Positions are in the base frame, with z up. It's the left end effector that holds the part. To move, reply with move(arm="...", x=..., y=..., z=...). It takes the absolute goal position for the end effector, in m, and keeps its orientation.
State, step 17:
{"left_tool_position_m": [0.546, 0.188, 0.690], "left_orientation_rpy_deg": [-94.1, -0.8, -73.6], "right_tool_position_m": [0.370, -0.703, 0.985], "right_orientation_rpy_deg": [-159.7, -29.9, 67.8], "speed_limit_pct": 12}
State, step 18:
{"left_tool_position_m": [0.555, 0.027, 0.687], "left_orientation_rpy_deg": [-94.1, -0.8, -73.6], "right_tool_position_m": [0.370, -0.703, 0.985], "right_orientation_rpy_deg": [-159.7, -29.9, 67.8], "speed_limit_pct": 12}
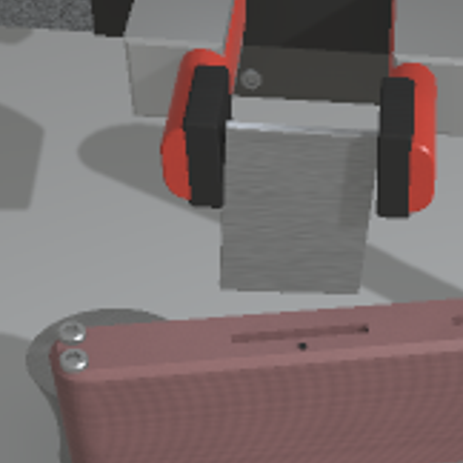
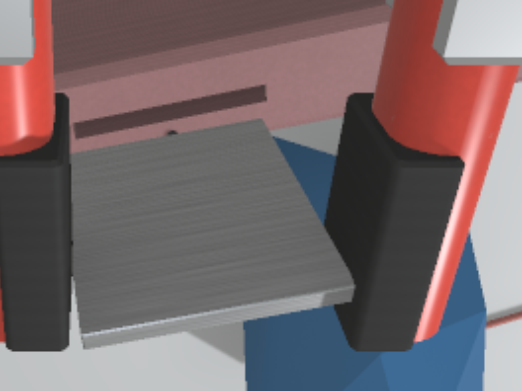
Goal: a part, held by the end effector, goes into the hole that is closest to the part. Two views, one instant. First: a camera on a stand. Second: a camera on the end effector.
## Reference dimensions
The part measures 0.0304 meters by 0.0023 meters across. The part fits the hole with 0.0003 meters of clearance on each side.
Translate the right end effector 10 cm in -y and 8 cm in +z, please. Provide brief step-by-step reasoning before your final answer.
Now at [0.370, -0.703, 0.985]
Move by [0.000, -0.100, 0.080]
x: 0.370 + 0.000 = 0.370
y: -0.703 - 0.100 = -0.803
z: 0.985 + 0.080 = 1.065
Answer: move(arm="right", x=0.370, y=-0.803, z=1.065)
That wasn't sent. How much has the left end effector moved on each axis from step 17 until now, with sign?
[0.009, -0.161, -0.003]
